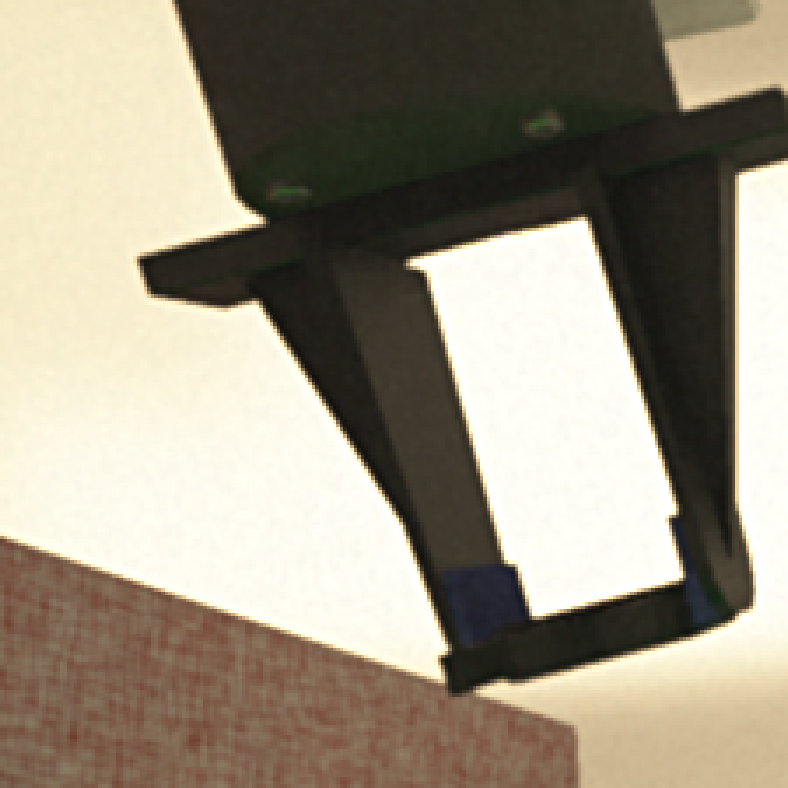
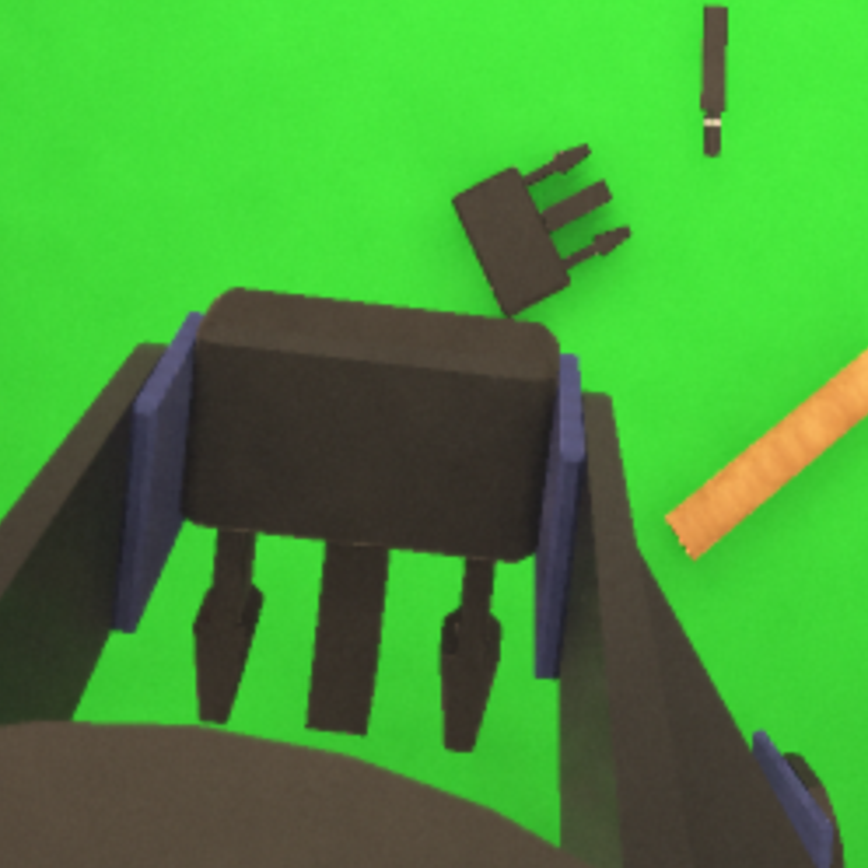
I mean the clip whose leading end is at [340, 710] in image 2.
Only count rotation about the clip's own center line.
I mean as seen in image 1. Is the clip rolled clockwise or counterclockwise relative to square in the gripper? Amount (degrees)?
1° counterclockwise
